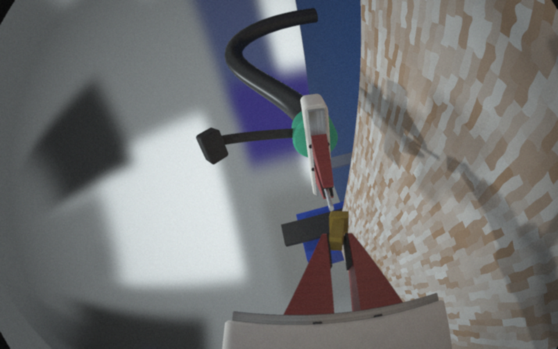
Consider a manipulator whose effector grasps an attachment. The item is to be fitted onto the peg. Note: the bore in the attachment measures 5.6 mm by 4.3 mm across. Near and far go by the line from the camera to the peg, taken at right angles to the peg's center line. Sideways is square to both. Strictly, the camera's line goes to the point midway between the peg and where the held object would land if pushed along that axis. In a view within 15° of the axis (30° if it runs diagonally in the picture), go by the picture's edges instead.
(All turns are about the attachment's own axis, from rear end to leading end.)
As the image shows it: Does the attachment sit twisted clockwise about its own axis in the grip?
No
